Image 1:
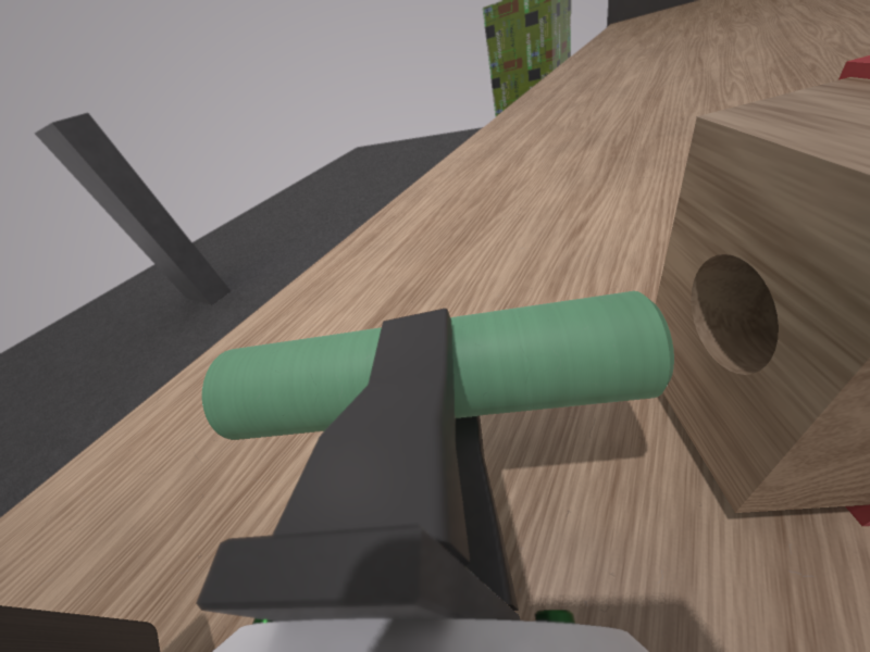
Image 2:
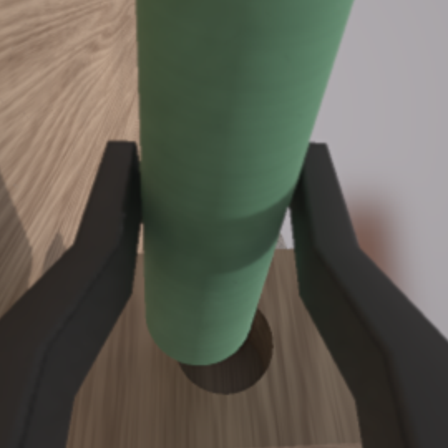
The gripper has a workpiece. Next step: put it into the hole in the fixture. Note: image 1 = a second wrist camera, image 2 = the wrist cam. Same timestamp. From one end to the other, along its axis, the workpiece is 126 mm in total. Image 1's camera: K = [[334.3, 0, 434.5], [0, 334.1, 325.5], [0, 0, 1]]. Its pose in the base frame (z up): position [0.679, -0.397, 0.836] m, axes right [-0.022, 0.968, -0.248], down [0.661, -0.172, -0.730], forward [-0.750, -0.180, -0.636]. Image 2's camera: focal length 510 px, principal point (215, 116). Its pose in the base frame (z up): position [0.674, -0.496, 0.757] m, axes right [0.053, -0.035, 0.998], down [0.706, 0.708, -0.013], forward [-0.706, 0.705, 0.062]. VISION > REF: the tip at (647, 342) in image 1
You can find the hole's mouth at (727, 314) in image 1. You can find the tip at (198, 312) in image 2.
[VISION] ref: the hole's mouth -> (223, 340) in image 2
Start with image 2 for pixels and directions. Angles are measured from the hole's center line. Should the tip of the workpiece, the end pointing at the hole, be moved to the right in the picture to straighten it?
Yes
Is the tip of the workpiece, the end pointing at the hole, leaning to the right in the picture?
No
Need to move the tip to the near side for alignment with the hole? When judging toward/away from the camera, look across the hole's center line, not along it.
Yes
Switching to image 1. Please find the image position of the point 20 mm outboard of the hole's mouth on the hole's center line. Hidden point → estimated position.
(639, 328)
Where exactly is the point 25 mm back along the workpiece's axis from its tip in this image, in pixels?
(552, 354)
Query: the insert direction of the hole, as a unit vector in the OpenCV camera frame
[0.97, -0.17, -0.18]
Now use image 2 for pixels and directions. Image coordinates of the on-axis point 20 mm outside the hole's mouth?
(227, 311)
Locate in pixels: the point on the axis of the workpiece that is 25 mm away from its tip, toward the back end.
(204, 267)
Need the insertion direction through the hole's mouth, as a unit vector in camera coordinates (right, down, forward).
[-0.04, 0.71, 0.71]
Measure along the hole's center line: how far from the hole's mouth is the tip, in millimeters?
16.4 mm
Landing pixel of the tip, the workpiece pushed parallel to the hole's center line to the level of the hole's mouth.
(197, 336)
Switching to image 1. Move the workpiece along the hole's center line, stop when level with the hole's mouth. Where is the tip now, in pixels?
(714, 332)
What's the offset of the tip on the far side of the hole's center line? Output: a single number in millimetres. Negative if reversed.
+6.7
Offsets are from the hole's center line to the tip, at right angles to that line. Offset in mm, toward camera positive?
-6.7 mm
